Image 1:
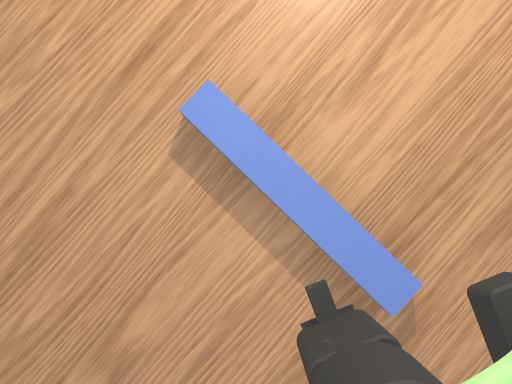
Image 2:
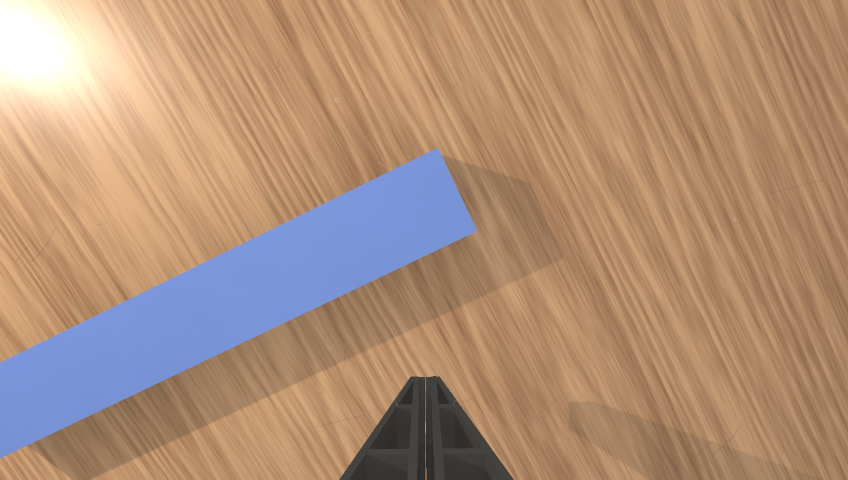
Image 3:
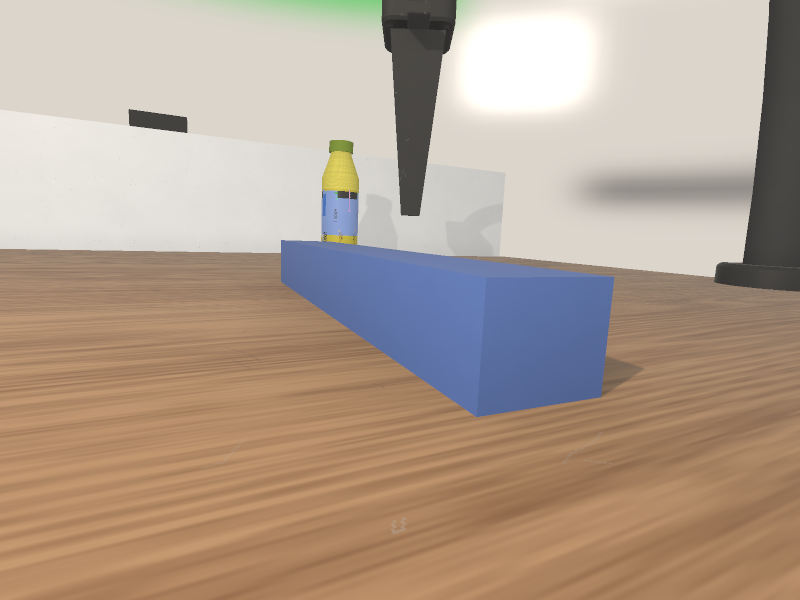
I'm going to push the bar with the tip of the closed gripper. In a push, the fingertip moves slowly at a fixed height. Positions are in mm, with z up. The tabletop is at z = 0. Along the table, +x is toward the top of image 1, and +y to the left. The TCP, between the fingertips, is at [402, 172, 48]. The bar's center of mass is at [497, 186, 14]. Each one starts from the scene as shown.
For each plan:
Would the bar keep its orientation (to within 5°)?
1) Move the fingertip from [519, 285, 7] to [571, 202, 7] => No
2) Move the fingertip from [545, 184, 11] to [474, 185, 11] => Yes
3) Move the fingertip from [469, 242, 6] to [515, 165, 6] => No
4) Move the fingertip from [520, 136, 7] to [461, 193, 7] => No
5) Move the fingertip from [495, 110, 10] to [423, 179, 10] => No
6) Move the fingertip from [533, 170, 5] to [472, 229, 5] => No
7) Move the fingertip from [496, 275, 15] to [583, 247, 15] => No
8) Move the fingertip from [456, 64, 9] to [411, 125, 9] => No
